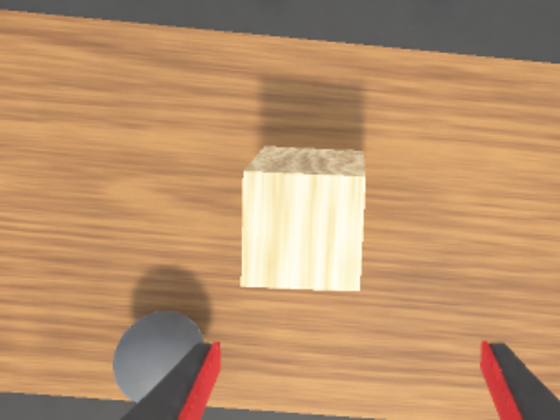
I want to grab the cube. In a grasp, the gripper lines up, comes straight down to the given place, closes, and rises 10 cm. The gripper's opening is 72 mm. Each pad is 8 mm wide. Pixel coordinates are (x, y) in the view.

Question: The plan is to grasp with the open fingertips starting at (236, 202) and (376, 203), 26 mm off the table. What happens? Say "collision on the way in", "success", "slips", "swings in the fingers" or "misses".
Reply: success
